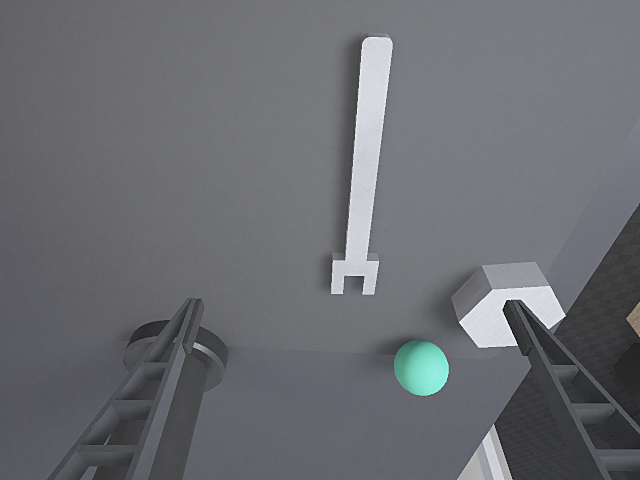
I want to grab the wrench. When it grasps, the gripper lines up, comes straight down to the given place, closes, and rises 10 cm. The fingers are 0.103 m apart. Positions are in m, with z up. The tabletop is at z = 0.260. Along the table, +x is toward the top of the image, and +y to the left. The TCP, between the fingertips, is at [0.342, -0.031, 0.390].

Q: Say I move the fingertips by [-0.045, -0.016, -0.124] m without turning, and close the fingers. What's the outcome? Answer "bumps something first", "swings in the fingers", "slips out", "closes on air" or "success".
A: success

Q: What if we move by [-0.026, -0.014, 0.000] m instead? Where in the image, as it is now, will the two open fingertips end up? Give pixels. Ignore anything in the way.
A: [252, 349] and [520, 351]

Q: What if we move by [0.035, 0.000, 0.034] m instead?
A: [139, 311] and [601, 314]

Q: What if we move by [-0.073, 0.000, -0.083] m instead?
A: [256, 281] and [422, 282]

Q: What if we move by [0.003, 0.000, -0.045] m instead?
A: [227, 220] and [468, 221]
